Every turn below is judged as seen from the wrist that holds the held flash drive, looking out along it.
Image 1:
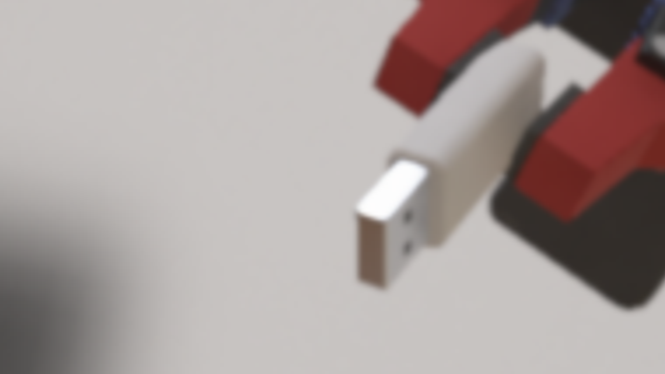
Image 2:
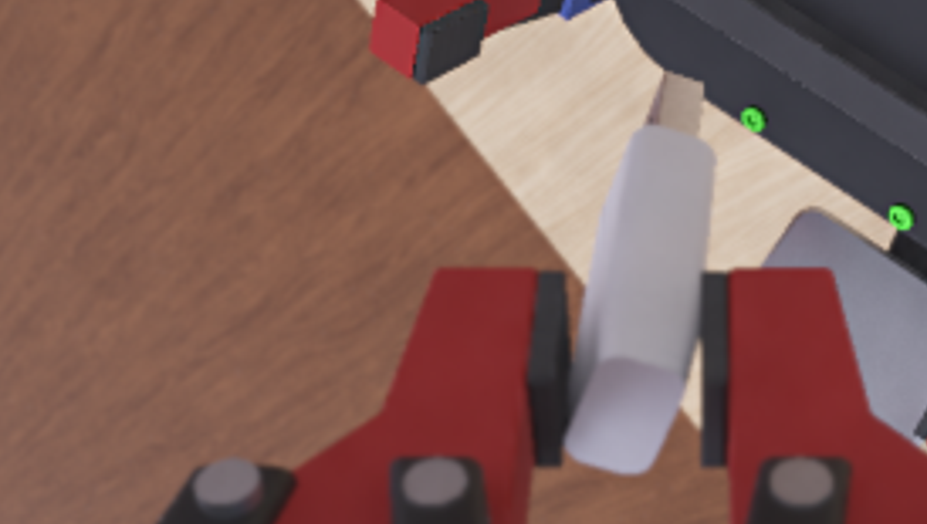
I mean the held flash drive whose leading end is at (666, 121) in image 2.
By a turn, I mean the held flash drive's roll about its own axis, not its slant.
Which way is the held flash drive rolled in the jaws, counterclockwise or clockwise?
Clockwise
